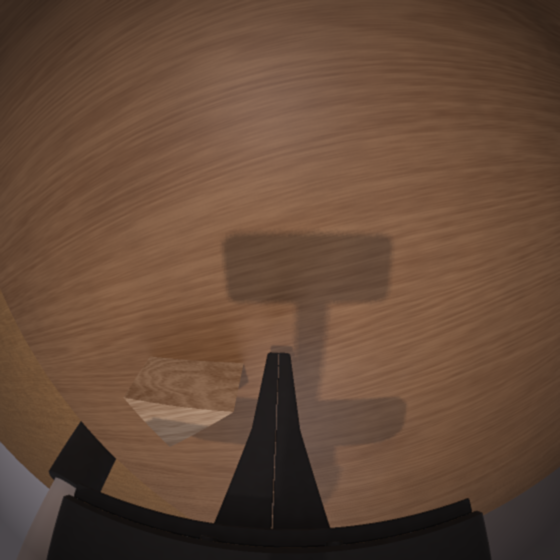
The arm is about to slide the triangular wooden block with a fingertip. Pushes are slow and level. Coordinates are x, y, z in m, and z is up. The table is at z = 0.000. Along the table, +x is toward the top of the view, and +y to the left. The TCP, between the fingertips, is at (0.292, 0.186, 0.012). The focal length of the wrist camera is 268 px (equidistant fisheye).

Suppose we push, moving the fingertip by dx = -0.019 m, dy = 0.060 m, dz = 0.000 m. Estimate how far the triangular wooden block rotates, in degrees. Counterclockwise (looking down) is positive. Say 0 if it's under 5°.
0
